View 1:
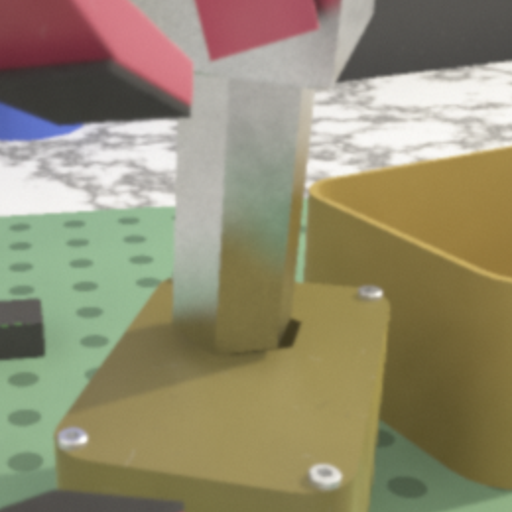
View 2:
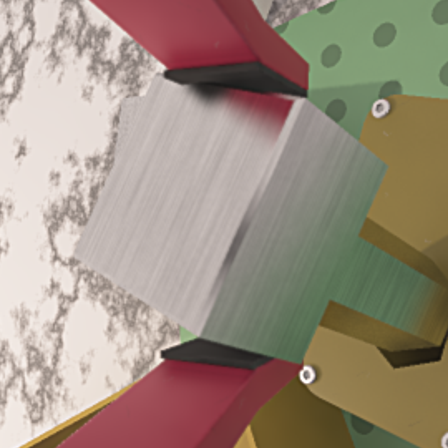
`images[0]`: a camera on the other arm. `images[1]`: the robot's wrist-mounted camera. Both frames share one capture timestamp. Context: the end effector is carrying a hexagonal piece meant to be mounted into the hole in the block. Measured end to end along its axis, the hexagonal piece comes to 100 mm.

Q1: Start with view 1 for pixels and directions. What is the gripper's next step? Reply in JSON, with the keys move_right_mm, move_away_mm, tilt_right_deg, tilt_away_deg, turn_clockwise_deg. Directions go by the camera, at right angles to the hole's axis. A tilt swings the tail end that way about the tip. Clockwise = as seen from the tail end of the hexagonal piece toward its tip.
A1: {"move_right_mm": 3.0, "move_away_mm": 5.1, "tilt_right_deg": -2, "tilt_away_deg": 11, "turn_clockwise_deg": -4}
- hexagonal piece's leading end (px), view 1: [232, 320]
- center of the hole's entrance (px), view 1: [244, 328]
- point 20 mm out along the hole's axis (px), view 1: [246, 253]
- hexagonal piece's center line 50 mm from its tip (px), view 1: [244, 129]
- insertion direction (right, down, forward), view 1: [0.04, 0.90, 0.43]
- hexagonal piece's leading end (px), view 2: [411, 305]
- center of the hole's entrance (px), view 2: [407, 321]
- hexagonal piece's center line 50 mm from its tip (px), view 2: [320, 259]
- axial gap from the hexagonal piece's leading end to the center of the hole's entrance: 4.5 mm
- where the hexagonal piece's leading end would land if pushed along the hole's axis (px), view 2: [418, 305]
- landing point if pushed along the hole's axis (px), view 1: [231, 337]

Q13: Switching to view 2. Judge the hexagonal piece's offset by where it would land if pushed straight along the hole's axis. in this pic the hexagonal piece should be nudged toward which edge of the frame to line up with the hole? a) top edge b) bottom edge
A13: b

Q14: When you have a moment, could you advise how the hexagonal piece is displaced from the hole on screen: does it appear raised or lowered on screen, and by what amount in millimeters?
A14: Raised, 4.9 mm
